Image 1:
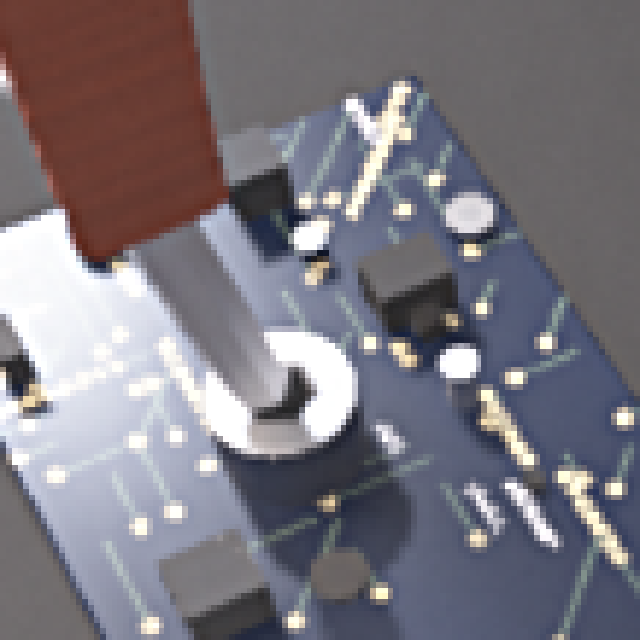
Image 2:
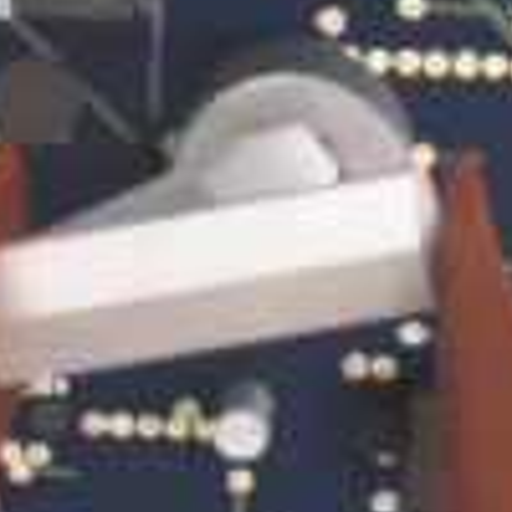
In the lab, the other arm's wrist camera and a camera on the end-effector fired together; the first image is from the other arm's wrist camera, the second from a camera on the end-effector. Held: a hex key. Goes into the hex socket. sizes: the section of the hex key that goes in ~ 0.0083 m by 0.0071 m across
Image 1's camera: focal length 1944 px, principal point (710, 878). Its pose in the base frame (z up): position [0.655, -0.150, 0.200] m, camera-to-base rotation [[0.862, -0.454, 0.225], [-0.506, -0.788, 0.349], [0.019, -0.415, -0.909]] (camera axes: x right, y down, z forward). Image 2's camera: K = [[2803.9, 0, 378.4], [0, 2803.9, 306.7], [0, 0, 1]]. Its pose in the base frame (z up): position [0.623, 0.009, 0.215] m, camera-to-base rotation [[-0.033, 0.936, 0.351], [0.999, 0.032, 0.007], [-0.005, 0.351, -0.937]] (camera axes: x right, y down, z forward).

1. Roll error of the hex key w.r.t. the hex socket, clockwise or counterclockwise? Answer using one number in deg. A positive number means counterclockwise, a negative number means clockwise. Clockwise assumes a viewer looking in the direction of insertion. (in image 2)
15
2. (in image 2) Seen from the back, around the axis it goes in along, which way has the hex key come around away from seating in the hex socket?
Counterclockwise
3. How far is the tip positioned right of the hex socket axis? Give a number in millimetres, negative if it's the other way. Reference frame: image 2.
-0.3
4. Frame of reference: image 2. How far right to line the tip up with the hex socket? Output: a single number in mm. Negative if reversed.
0.3
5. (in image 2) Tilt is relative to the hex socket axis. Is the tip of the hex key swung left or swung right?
It's swung right.
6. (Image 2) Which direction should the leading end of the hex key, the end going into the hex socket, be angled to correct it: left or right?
left
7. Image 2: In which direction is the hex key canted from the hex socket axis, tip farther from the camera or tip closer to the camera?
Farther
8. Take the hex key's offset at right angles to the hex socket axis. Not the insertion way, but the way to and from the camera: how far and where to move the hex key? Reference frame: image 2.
2.3 mm farther from the camera
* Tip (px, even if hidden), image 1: (256, 383)
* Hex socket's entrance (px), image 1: (278, 390)
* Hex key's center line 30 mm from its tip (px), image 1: (174, 257)
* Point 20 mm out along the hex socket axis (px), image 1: (245, 274)
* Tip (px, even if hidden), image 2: (287, 176)
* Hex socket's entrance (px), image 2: (289, 193)
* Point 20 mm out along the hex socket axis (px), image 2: (279, 283)
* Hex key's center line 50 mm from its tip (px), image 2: (107, 278)
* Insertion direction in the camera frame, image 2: [0.00, -0.35, 0.94]
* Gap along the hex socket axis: 2.9 mm
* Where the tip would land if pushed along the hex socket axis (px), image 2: (289, 164)
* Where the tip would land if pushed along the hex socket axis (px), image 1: (261, 398)
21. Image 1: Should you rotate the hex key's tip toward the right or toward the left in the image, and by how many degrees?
Toward the left, 8°
